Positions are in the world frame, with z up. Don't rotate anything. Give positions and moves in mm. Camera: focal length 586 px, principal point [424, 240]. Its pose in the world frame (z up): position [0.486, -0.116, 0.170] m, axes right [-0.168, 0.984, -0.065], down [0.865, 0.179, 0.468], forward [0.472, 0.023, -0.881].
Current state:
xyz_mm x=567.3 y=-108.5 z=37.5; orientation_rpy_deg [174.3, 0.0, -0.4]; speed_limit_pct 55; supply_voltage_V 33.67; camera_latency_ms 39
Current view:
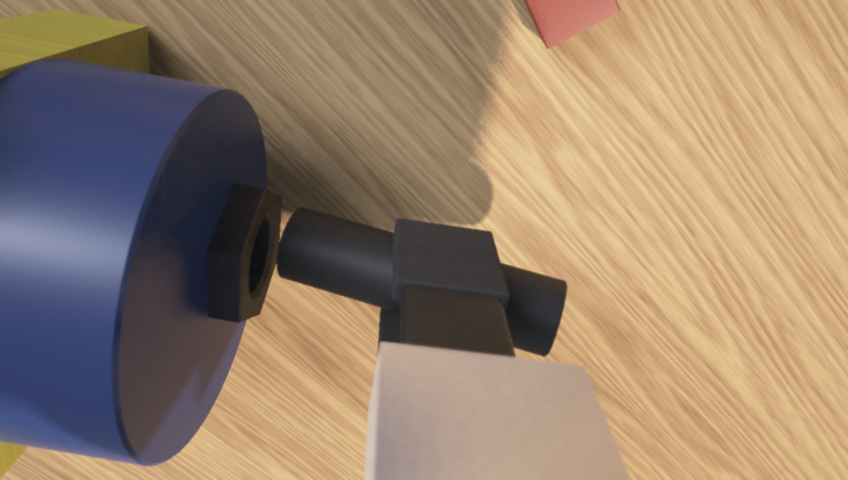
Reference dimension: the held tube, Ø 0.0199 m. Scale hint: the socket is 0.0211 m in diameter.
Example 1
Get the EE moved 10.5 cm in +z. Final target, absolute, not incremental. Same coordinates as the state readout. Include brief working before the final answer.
Now at x=567.3 y=-108.5 z=37.5
Move by x=0.0 y=0.0 z=105.0
x: 567.3 + 0.0 = 567.3
y: -108.5 + 0.0 = -108.5
z: 37.5 + 105.0 = 142.5
So: x=567.3 y=-108.5 z=142.5
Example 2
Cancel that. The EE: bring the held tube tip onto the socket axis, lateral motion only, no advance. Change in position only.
x=4.7 y=0.0 z=1.8
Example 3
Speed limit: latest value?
55%
